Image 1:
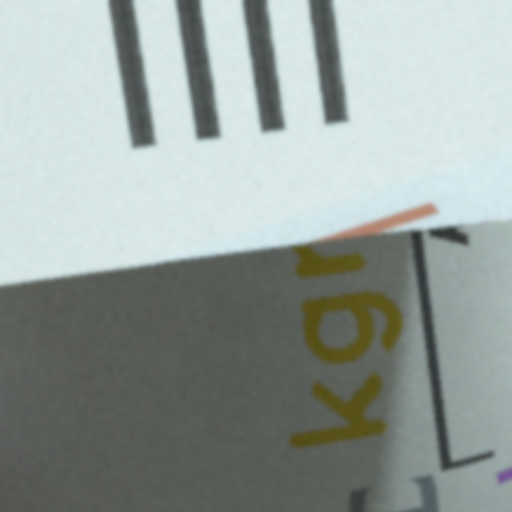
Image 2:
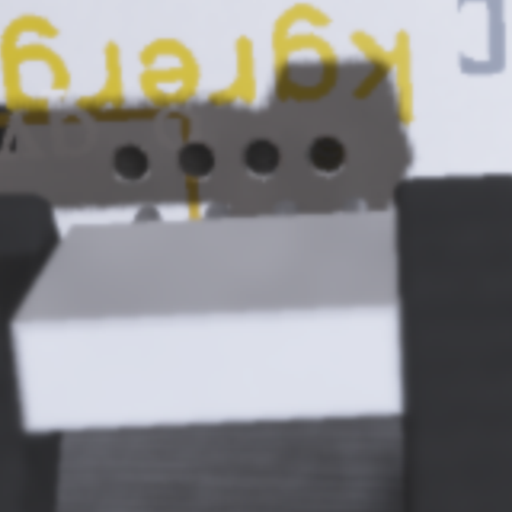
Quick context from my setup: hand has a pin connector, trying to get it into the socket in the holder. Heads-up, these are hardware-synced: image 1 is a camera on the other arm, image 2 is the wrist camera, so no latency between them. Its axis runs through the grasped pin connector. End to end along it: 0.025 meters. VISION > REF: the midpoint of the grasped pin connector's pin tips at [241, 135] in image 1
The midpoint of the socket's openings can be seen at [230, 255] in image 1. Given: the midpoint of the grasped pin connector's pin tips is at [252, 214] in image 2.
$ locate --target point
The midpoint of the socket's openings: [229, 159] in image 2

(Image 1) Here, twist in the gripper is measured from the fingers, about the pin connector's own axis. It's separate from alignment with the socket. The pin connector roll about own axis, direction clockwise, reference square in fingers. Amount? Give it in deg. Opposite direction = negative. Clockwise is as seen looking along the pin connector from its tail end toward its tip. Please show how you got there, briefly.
Across its tip, its midline runs from [133, 149] to [348, 122]
Square in the fingers, that would run from [133, 149] to [348, 122]
So it's rolled about 0°
Answer: 0
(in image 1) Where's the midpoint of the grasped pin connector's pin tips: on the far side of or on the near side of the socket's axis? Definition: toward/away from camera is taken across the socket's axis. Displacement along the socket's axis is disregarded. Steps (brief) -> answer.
Image 1: tip at [241, 135], socket at [230, 255]
Image 2: tip at [252, 214], socket at [229, 159]
Let g be the gap along the axis, d the offset away from image 1's camera, and s the offset to the right in image 1
s ≈ 1.6 mm
In image 1 it looks 6.2 mm out along the axis: 1.0 g - 0.01 d = 6.2
In image 2 it looks 2.2 mm out along the axis: 0.24 g - 0.89 d - 0.38 s = 2.2
Solving: g = 6.2 mm, d = -1.5 mm
Answer: Near side
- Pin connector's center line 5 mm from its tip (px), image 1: [227, 39]
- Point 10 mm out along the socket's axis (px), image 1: [202, 69]
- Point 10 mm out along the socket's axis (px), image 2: [212, 206]
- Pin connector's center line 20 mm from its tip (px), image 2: [218, 335]
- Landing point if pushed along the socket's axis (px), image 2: [260, 185]
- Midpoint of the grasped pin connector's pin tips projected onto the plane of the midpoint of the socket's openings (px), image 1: [258, 251]
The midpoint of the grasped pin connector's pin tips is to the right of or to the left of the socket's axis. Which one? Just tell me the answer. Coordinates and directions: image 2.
Right
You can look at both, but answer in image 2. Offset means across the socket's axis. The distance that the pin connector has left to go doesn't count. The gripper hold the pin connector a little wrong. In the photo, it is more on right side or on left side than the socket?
Right side
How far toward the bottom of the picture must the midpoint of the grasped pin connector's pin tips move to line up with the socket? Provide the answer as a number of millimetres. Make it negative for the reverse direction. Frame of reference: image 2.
-1.4
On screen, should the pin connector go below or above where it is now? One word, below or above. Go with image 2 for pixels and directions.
above
